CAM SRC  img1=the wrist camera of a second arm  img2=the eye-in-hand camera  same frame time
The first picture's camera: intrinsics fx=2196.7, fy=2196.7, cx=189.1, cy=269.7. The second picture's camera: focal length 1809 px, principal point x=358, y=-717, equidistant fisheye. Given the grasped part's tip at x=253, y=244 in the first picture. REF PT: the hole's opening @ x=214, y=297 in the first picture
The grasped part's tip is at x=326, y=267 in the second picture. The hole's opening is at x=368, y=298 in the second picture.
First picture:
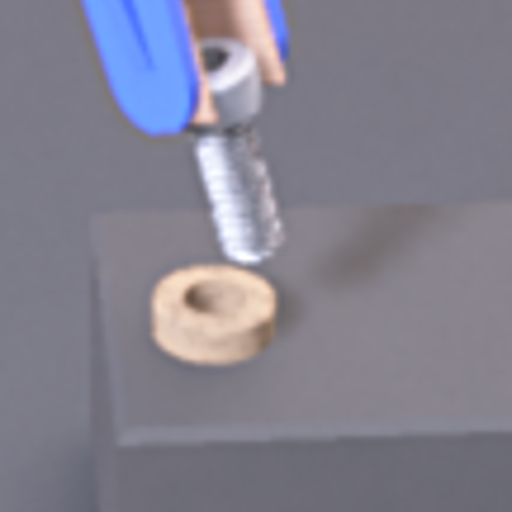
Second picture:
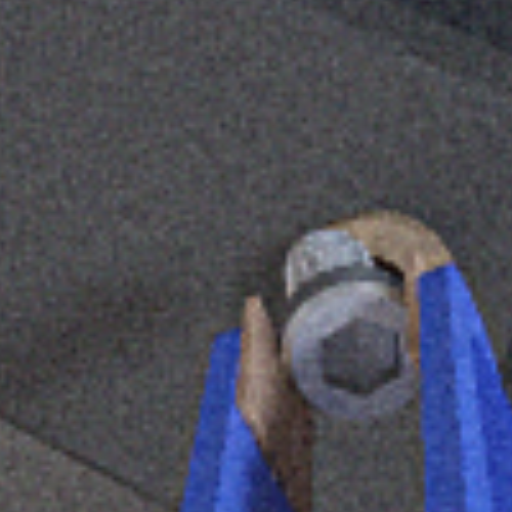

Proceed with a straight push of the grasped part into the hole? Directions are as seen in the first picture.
No. Tilt the grasped part's rear end 14° to the right and 5° away from the viewer, pivoting on its tip. Shift the grasped part 0.0048 m to the left and 0.0032 m away from the viewer. Then slide it straight in.
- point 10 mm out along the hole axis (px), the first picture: x=217, y=233
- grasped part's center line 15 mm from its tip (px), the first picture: x=228, y=151
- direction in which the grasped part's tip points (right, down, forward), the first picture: [0.23, 0.78, 0.58]
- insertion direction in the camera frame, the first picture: [-0.03, 0.85, 0.53]
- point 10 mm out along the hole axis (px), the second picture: x=352, y=320
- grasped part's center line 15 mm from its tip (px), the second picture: x=343, y=310
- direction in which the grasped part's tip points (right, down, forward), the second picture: [-0.11, 0.28, 0.95]
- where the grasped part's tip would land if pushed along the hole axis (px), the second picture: x=344, y=247
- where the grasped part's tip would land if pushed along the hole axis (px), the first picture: x=249, y=311

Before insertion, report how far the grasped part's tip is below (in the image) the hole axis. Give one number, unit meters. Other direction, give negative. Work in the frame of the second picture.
-0.0053
